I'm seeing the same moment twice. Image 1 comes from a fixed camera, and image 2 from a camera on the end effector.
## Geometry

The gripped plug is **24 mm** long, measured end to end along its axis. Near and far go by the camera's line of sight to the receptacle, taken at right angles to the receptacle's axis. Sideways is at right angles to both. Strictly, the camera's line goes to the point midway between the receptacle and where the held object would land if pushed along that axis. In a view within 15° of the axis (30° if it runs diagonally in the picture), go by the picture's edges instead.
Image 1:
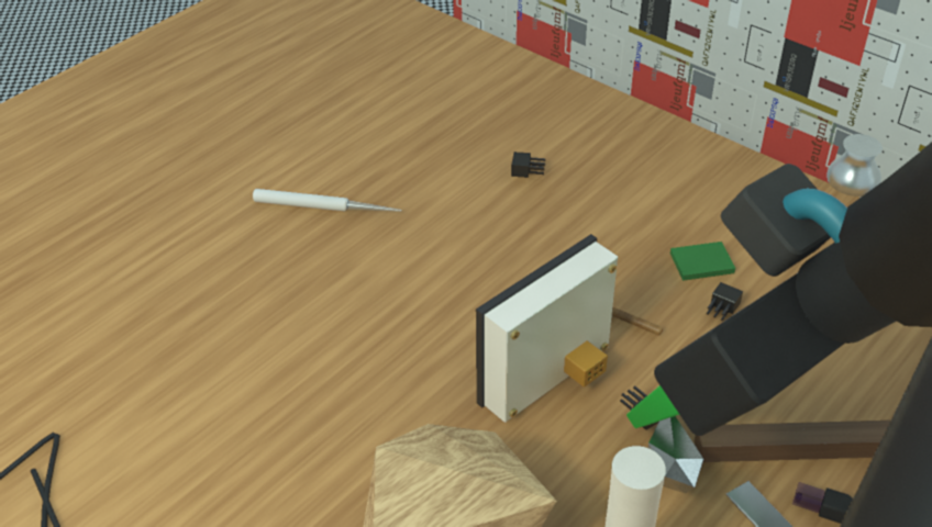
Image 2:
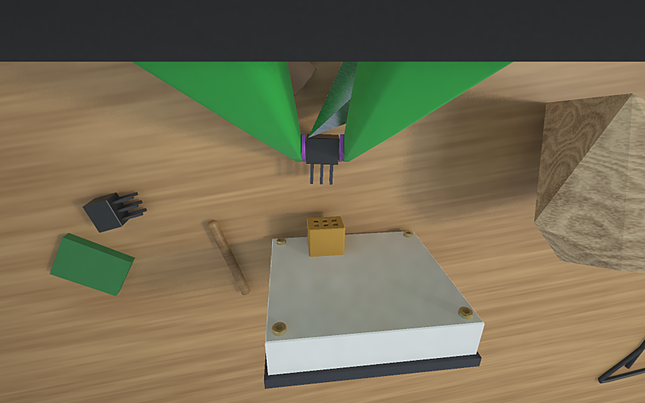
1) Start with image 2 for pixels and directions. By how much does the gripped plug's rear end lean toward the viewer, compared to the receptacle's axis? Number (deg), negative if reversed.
-1

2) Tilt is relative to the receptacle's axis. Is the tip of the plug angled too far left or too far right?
Too far left

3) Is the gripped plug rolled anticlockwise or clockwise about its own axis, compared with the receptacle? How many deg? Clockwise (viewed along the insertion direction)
clockwise, 6°

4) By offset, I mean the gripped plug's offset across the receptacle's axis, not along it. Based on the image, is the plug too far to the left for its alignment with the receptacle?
Yes

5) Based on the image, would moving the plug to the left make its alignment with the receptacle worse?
Yes
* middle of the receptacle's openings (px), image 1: [596, 371]
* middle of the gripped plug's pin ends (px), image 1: [627, 393]
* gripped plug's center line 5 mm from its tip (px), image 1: [633, 398]
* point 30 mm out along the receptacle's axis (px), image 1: [633, 399]
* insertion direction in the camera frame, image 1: [-0.67, -0.50, 0.55]
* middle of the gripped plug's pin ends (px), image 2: [321, 182]
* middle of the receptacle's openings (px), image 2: [325, 222]
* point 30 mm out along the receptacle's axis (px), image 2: [325, 171]
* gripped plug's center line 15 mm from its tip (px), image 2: [322, 154]
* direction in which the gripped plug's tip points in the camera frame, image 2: [-0.04, 0.92, 0.39]
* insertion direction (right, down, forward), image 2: [0.00, 0.91, 0.40]
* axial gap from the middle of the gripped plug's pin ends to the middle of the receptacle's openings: 23.7 mm
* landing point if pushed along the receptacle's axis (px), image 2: [321, 221]
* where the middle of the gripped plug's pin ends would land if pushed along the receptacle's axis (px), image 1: [598, 371]
